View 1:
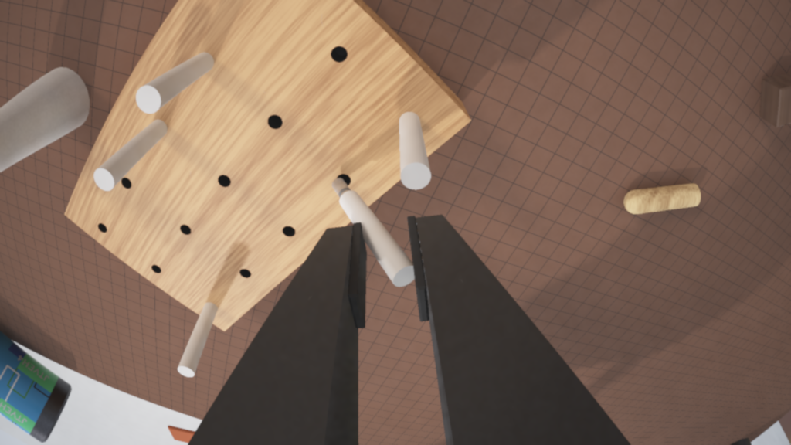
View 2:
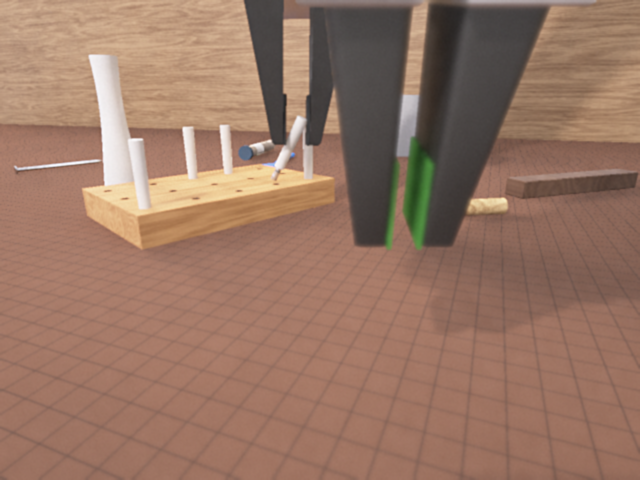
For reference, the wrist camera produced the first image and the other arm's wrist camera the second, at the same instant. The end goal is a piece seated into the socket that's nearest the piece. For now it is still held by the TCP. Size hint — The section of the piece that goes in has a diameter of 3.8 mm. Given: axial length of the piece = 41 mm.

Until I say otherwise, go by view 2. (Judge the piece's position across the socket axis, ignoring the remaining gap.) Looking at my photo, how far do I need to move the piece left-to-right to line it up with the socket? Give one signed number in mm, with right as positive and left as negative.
+1.4 mm
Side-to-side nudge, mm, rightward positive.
1.4 mm
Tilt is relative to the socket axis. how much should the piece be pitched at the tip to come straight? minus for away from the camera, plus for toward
+10°
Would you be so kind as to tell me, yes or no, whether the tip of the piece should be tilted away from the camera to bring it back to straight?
No
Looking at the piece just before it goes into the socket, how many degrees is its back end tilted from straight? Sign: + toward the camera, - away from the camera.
+10°
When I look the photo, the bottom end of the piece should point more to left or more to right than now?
right
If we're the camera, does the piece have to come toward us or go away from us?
toward us
